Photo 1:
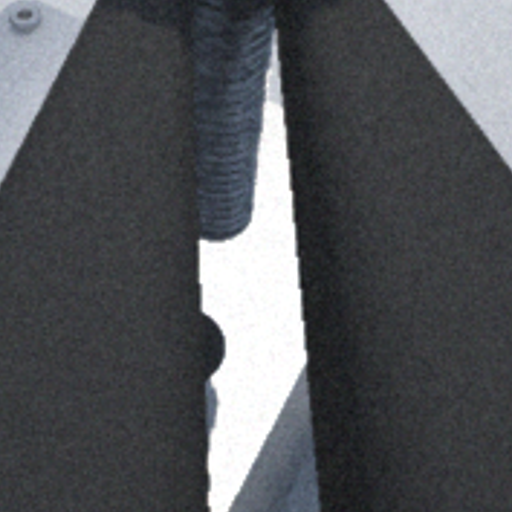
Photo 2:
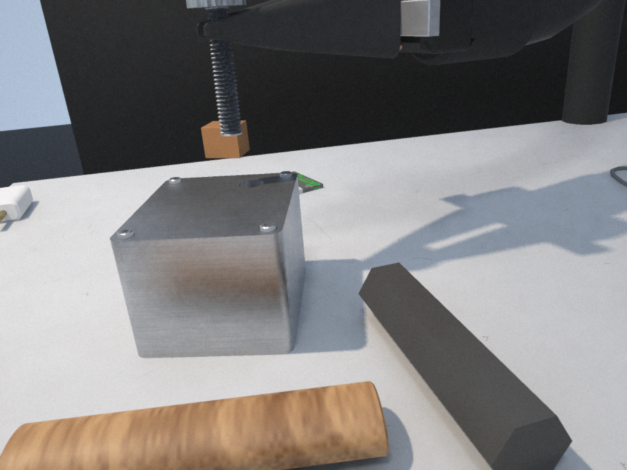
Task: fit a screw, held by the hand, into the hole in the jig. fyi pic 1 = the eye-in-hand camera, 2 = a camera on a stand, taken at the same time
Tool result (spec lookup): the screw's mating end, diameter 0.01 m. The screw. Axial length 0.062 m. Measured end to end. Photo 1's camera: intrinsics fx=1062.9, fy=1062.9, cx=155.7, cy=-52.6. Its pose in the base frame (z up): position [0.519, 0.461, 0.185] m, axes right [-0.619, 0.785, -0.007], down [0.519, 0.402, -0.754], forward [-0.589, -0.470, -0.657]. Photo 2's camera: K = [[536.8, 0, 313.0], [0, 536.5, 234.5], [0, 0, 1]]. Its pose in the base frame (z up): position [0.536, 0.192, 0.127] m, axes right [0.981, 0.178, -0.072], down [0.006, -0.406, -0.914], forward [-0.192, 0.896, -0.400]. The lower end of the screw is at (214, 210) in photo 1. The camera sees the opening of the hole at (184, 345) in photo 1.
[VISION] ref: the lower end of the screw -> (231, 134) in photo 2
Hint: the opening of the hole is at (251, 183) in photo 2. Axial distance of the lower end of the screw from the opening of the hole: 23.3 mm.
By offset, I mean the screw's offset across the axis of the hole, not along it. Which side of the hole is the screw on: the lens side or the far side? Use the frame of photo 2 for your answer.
the far side

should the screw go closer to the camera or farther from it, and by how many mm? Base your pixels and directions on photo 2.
closer to the camera, 2 mm

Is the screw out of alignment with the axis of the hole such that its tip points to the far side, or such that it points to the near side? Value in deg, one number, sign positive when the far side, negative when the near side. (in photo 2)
-1

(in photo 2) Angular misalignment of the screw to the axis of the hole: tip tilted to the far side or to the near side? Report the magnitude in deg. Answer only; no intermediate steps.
1° to the near side

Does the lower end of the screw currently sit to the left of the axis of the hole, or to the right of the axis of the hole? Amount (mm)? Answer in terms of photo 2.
6 mm left

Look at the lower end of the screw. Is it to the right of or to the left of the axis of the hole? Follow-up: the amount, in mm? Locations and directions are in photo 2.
6 mm left
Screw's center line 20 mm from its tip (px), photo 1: (220, 106)
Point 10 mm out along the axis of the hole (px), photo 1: (185, 305)
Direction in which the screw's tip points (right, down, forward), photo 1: [0.00, 0.74, 0.68]
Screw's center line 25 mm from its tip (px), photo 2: (224, 75)
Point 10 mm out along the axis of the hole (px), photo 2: (248, 162)
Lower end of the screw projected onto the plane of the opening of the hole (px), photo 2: (238, 184)
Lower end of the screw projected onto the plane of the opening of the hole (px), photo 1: (209, 310)
